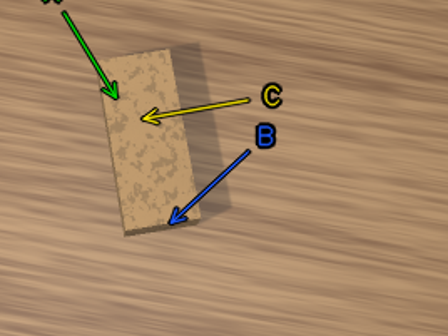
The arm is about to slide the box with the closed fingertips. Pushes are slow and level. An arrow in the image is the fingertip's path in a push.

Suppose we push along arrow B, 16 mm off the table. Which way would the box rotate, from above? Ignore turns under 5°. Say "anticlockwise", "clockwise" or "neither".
clockwise
